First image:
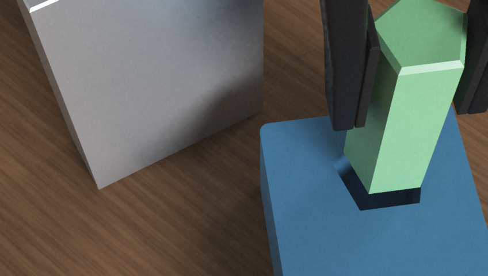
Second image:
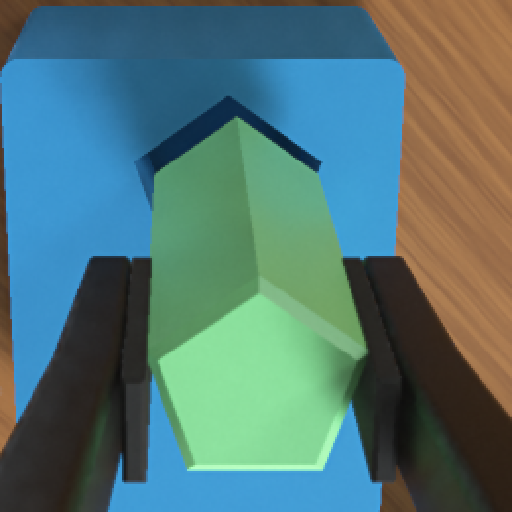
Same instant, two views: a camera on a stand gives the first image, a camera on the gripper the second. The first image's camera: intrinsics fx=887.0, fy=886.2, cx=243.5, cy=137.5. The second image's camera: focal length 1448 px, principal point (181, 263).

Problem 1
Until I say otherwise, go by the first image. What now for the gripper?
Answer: It's lined up and straight, so slide it straight in.
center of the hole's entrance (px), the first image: (381, 169)
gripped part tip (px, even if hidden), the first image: (386, 160)
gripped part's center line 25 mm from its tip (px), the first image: (398, 114)
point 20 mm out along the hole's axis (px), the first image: (390, 135)
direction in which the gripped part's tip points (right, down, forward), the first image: [0.02, 0.47, 0.88]
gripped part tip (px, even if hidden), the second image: (235, 197)
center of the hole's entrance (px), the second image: (227, 190)
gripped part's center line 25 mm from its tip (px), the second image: (242, 262)
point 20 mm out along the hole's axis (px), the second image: (232, 240)
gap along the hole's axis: 4.3 mm
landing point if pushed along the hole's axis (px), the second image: (234, 187)
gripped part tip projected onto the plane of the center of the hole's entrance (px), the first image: (384, 167)
